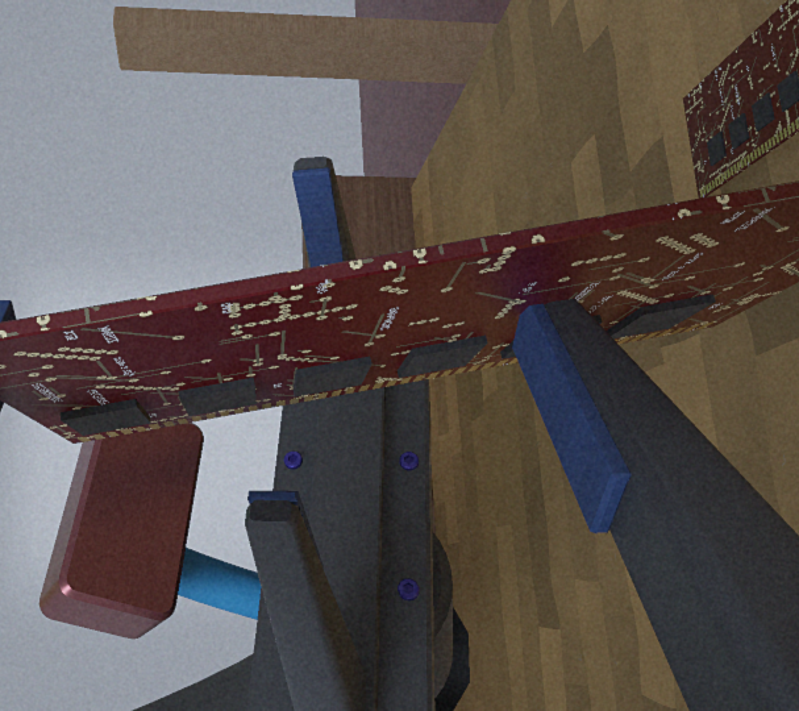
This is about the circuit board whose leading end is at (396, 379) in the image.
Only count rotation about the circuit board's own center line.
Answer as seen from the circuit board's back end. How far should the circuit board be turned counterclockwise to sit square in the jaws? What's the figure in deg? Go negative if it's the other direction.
-10
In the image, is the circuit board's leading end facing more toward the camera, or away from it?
Away
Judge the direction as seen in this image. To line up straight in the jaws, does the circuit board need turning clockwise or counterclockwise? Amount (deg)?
10° clockwise
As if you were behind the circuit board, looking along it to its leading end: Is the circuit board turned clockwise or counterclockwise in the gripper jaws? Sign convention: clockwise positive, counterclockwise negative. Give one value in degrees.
-10
